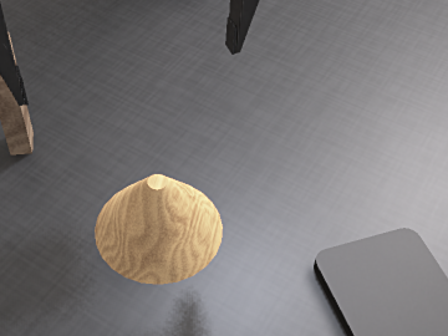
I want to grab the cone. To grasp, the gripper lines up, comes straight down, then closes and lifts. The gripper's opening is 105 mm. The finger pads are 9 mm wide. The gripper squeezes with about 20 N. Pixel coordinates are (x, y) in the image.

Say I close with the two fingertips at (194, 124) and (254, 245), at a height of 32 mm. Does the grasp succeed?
No
